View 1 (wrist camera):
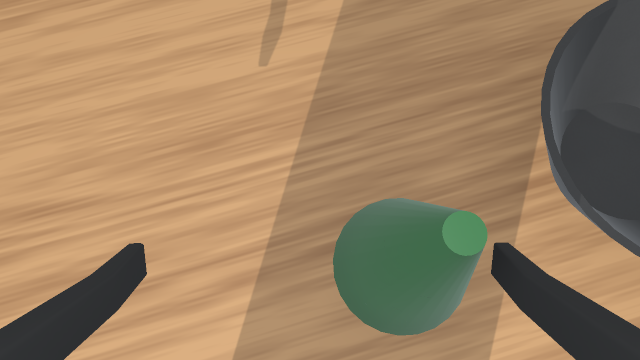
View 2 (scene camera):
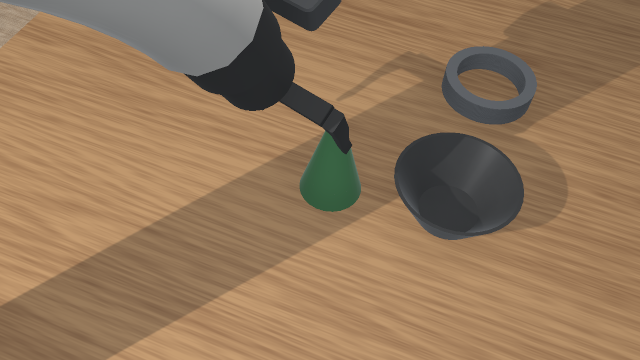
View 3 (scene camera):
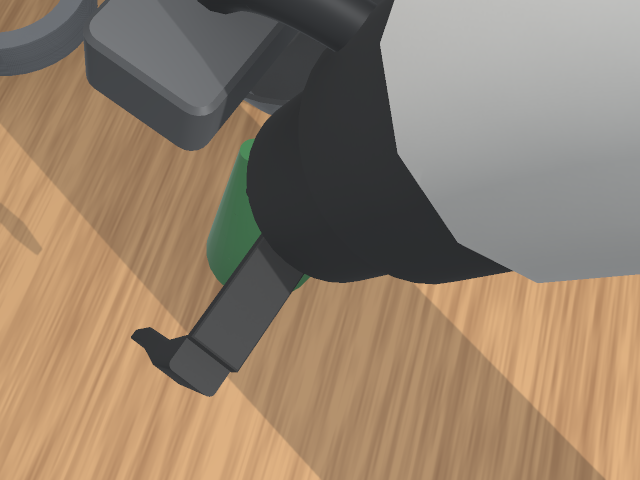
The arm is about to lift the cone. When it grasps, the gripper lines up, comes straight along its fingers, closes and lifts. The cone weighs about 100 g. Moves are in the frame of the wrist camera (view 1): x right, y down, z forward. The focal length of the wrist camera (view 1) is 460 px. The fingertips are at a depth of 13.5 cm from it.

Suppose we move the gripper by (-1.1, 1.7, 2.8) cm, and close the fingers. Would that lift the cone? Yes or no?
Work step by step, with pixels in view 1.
Open fingertips: (144, 292) and (431, 292)
Their height above the table: 4.2 cm
Way in: a finger hits the cone at (443, 297).
Answer: No

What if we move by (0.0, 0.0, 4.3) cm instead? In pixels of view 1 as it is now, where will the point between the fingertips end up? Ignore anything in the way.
(319, 240)

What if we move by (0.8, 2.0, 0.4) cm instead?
(347, 323)

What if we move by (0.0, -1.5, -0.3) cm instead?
(319, 207)

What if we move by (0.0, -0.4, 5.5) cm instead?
(319, 227)

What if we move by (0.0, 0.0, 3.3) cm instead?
(319, 243)

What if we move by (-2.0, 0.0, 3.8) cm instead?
(265, 241)

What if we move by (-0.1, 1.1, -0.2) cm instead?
(315, 299)

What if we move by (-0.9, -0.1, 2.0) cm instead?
(293, 245)
